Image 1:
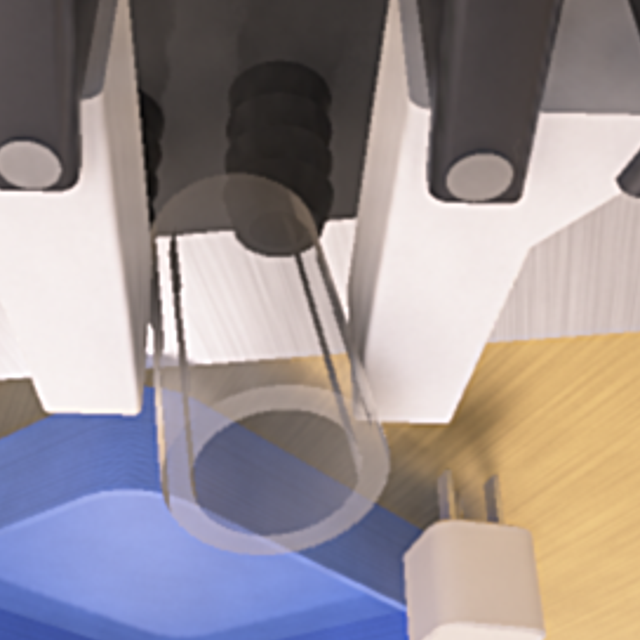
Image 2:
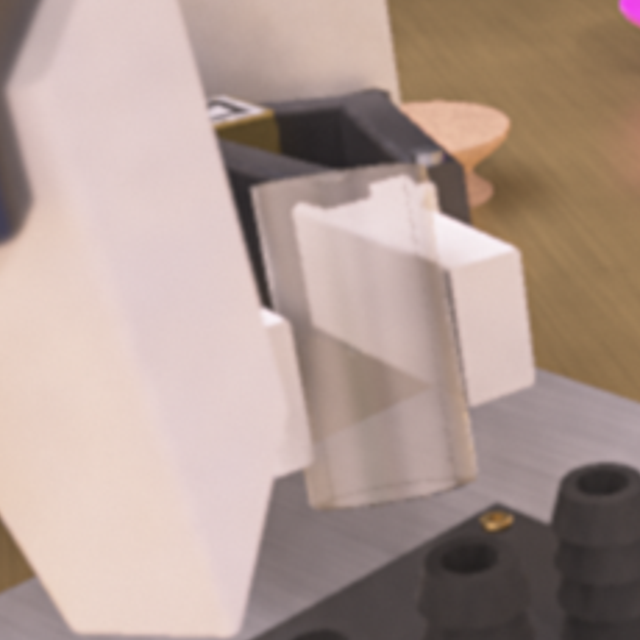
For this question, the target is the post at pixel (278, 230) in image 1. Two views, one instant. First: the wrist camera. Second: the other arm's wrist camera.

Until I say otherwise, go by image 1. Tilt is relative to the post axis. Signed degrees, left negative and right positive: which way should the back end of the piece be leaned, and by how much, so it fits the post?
-8°

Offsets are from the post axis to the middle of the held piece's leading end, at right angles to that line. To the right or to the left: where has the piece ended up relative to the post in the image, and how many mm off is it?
To the left, 5.5 mm

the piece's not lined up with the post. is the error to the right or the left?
to the left

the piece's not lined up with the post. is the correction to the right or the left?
to the right

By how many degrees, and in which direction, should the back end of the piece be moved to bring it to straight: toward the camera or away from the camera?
20°, away from the camera

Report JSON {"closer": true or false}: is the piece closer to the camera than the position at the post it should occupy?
{"closer": true}

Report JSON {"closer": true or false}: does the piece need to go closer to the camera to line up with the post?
{"closer": false}

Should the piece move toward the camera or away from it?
away
